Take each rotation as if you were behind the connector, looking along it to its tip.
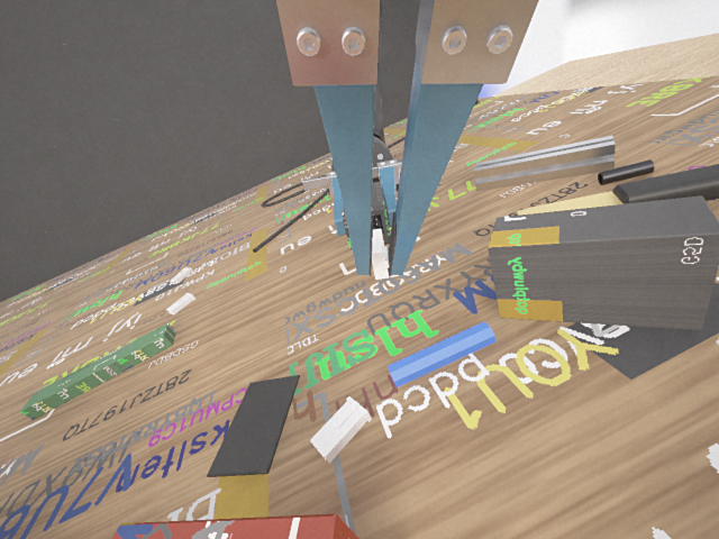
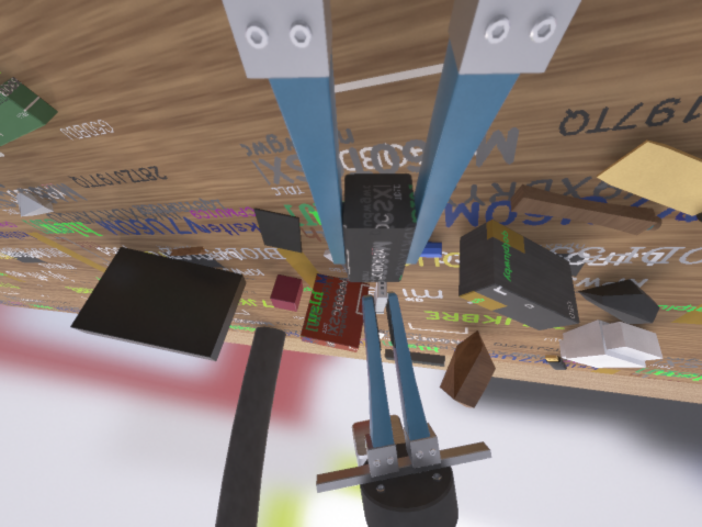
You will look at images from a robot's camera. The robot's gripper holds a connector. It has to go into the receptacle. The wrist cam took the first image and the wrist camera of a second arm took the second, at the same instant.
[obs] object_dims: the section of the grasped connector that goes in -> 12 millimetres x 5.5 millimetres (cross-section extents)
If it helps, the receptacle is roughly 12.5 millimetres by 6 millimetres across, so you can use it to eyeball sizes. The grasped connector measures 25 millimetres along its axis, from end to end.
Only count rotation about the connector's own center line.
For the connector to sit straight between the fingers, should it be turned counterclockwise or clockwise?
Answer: clockwise
